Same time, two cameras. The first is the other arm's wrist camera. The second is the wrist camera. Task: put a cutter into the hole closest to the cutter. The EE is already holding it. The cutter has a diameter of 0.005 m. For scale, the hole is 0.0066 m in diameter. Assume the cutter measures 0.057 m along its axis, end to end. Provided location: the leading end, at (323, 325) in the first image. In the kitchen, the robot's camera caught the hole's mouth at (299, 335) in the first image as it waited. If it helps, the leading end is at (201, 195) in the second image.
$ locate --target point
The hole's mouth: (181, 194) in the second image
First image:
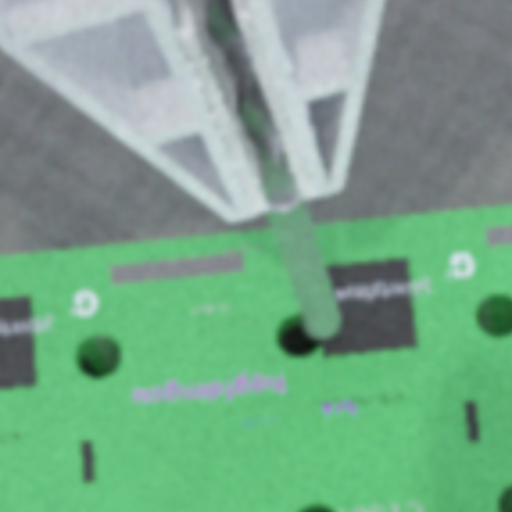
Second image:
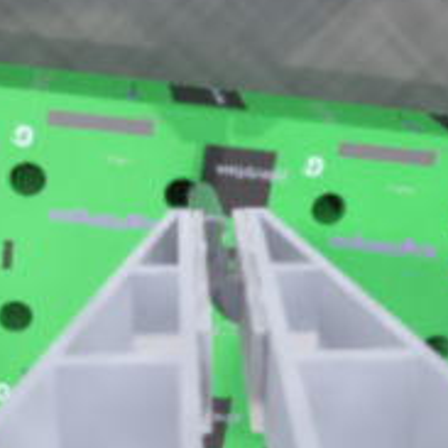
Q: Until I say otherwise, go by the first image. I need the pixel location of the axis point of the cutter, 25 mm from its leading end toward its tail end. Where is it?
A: (282, 196)

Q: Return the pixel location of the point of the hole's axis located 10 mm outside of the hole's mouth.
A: (289, 299)

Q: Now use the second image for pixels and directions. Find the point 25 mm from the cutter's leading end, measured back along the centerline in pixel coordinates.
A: (211, 230)

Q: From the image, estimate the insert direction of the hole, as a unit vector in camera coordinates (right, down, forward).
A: [-0.09, -0.32, 0.94]

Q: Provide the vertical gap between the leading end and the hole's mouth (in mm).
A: 1.1 mm

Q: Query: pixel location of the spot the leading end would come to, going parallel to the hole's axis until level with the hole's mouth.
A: (200, 193)

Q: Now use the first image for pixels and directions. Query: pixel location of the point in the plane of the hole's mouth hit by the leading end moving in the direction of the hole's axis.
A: (324, 329)

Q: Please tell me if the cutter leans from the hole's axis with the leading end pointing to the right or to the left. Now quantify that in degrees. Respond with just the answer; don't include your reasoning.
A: Right, 3°

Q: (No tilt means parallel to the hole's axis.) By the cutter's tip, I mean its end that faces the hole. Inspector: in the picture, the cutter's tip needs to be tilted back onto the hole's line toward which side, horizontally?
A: Left

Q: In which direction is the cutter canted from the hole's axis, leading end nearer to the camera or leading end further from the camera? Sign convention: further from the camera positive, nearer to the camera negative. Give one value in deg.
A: -10

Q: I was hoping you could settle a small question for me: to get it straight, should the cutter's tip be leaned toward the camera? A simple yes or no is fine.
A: No
